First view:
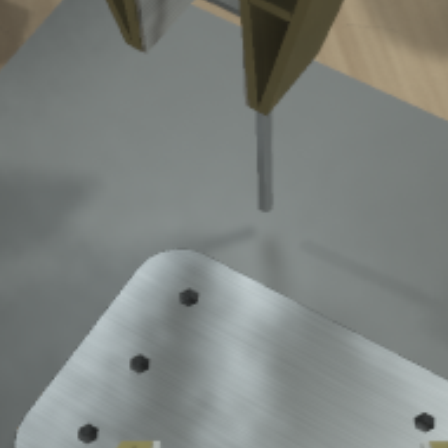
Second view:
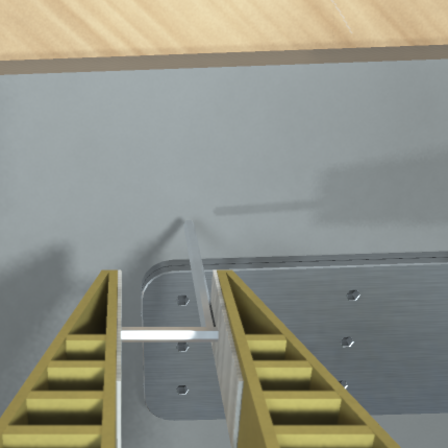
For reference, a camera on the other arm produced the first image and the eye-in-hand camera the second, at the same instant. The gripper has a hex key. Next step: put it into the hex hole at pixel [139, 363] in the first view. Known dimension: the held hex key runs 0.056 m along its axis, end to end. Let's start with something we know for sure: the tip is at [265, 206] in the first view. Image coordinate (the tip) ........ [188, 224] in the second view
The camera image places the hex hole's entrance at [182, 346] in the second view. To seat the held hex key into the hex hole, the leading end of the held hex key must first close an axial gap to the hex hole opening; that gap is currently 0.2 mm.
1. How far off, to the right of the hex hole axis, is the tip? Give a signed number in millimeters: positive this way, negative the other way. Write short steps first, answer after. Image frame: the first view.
Tip at [265, 206], hex hole at [139, 363]
Gap along the axis ≈ 0.2 mm
Pushed straight in, it lands at [265, 207]
Its miss has a component of 141.0 px to the right
Scale that way ≈ 5.18 px/mm
Offset = 141.0 / 5.18 = 27.2 mm
Final answer: 27.2
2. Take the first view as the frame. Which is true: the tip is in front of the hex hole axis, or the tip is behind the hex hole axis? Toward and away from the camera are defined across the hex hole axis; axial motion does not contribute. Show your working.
The first view: tip at [265, 206], hex hole at [139, 363]
The second view: tip at [188, 224], hex hole at [182, 346]
Let g be the gap along the axis, d the offset away from the first view's camera, and s the offset to the right in the first view
s ≈ 27.2 mm
In the first view it looks 25.6 mm out along the axis: 0.48 g + 0.87 d - 0.1 s = 25.6
In the second view it looks -33.8 mm out along the axis: 0.59 g - 0.69 d - 0.42 s = -33.8
Solving: g = 0.1 mm, d = 32.5 mm
Final answer: Behind
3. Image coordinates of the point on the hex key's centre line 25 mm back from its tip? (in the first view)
[264, 128]
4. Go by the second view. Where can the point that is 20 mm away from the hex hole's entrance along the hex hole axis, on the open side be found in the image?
[187, 388]
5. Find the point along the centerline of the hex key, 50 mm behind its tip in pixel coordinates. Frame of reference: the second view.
[207, 323]
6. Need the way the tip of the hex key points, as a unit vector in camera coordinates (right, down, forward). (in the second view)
[0.00, -0.45, 0.89]
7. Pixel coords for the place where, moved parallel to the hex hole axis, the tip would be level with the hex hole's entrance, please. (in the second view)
[188, 224]
